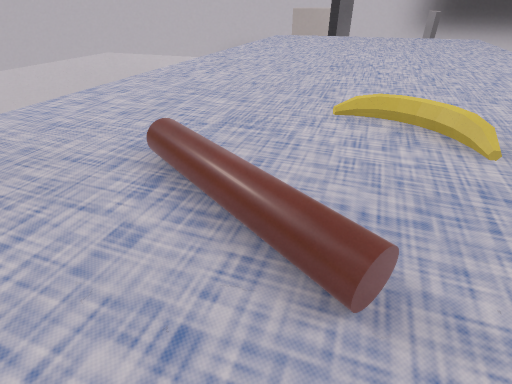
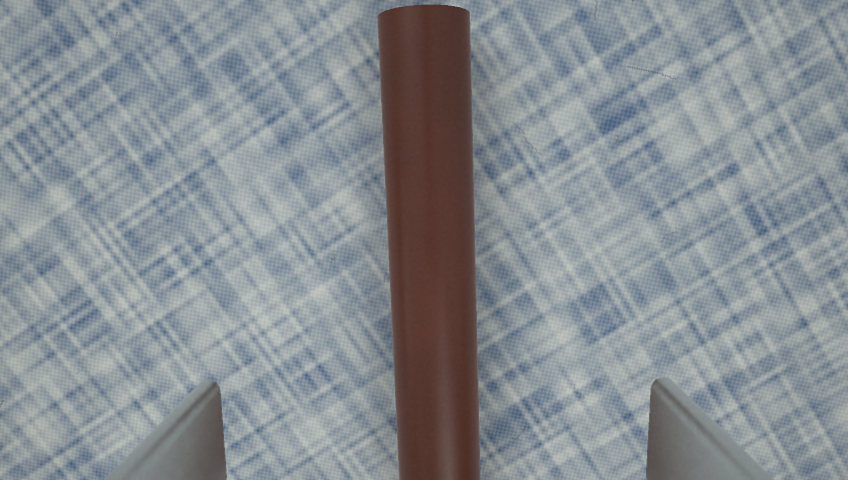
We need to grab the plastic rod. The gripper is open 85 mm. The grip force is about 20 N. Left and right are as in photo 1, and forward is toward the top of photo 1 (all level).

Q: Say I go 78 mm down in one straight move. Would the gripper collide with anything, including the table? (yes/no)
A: no
